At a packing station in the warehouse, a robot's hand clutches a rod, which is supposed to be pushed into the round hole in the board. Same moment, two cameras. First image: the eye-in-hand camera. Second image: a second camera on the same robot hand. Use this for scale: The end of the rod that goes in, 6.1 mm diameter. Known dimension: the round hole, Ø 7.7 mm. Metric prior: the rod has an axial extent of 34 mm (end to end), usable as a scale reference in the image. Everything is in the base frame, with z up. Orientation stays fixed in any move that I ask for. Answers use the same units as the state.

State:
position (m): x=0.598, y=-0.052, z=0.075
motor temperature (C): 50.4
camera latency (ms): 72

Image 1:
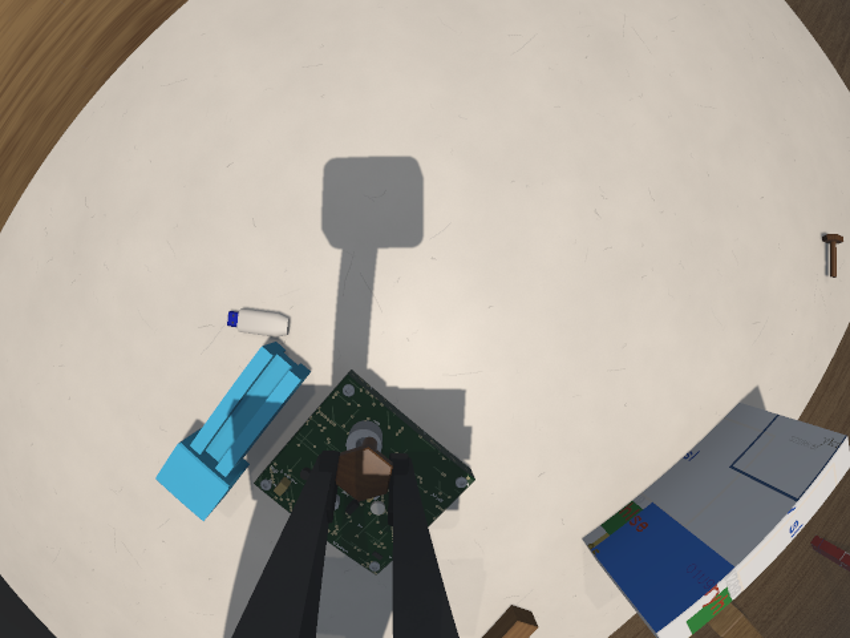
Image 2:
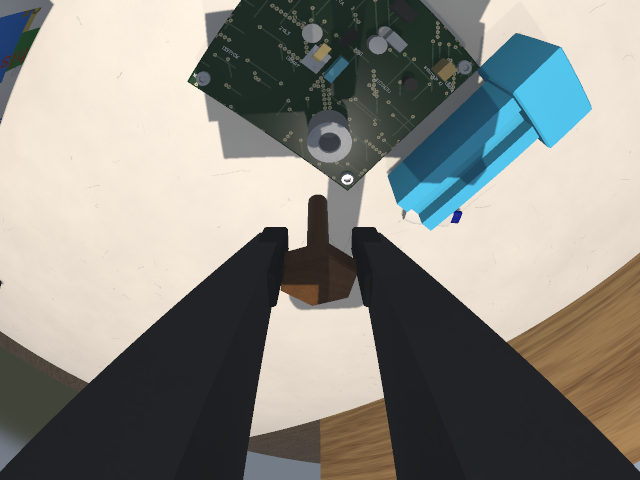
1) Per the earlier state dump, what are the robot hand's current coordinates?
x=0.598, y=-0.052, z=0.075
